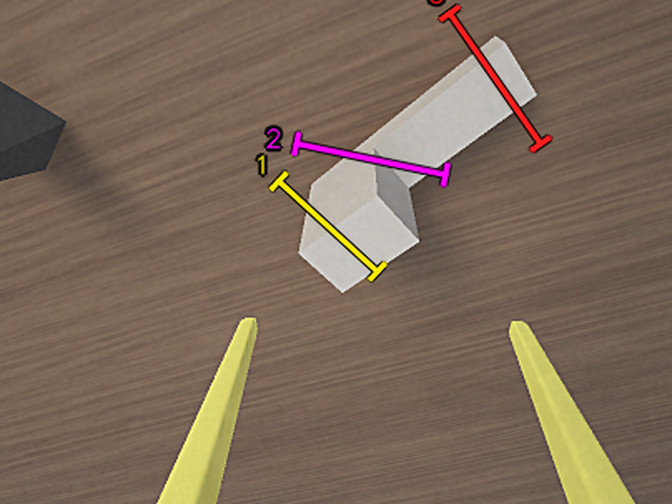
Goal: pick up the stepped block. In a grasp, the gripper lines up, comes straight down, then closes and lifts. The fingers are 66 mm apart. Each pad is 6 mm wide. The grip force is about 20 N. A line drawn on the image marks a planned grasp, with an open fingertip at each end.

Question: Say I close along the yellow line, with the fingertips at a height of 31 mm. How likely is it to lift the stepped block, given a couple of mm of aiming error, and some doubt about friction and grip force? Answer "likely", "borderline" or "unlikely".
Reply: likely
